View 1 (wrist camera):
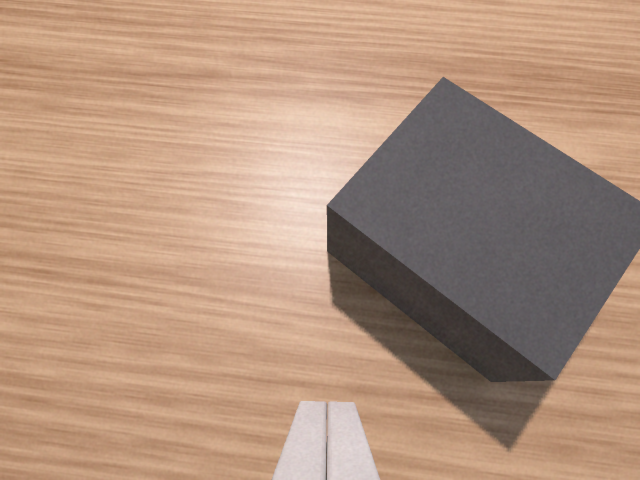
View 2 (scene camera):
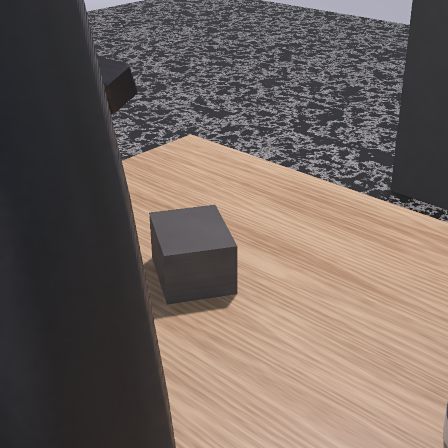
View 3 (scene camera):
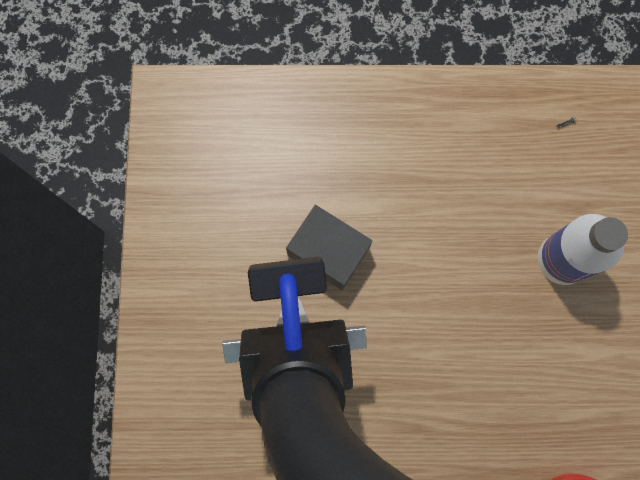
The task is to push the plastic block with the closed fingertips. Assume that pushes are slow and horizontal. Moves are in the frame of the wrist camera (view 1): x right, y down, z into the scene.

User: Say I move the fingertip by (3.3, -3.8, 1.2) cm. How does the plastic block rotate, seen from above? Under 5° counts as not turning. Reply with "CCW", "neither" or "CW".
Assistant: neither

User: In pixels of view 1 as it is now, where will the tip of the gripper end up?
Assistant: (436, 272)

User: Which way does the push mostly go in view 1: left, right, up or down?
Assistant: up

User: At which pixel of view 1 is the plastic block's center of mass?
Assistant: (468, 235)
